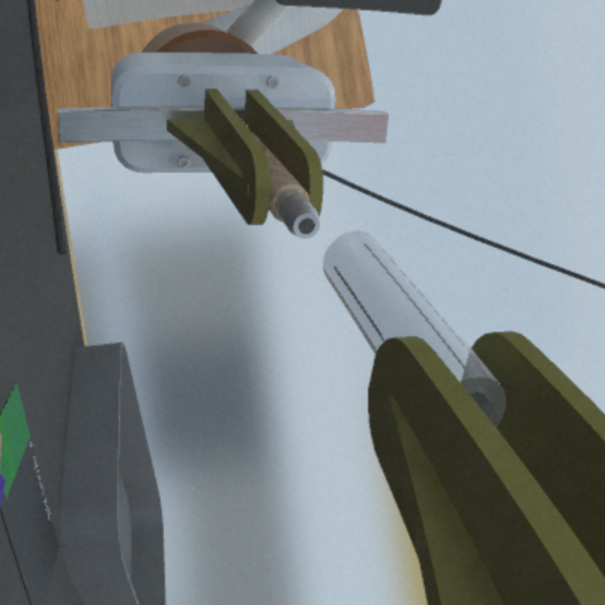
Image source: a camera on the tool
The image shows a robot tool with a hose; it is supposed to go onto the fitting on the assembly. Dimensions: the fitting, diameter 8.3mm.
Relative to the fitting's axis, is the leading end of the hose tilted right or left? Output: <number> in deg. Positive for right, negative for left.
0
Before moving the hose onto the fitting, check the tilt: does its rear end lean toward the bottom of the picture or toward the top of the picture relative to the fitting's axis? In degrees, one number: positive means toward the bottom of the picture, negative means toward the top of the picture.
1
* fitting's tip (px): (306, 226)
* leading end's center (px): (352, 260)
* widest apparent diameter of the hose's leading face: 64 px
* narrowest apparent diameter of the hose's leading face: 54 px
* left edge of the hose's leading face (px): (322, 260)
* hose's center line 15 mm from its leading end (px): (377, 292)
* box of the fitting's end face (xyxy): [293, 213, 319, 238]
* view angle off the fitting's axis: 27°
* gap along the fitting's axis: 20.1 mm
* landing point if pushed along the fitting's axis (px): (325, 225)
